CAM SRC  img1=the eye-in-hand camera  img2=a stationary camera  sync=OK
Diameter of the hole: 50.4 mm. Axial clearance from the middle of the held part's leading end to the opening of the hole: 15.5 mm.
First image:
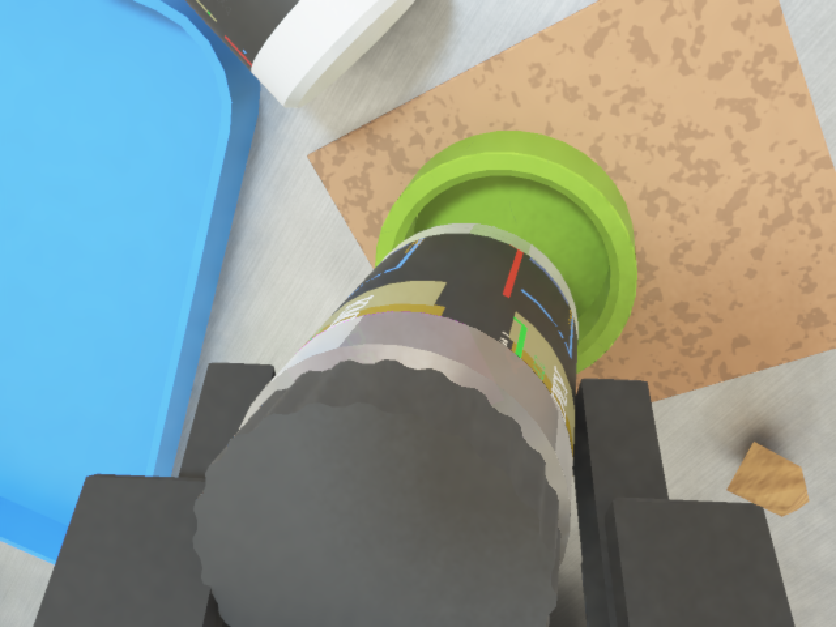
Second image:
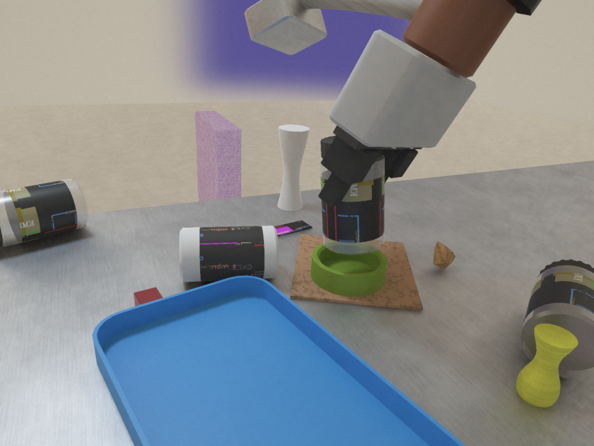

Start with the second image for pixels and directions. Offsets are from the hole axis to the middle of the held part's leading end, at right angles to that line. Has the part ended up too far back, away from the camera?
No
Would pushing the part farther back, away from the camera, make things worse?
No
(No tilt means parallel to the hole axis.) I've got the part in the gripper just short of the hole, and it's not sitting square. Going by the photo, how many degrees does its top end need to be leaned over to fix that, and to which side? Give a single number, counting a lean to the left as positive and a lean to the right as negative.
-7°
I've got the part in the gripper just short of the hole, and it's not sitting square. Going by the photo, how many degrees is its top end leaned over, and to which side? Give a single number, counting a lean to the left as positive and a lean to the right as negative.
7°
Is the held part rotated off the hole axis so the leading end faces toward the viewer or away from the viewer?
Toward
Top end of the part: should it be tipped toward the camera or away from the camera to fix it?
toward
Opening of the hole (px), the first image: (501, 280)
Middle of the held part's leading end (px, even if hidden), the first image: (468, 326)
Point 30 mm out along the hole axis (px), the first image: (483, 344)
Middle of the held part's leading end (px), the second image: (353, 243)
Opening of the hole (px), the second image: (349, 256)
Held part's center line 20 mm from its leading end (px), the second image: (353, 219)
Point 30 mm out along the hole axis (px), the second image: (353, 223)
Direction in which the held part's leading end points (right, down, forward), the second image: [0.06, 0.94, 0.34]
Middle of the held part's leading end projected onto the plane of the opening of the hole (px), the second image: (351, 260)
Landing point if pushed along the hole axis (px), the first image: (478, 295)
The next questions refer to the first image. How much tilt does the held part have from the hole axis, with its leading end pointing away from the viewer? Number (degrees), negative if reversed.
8
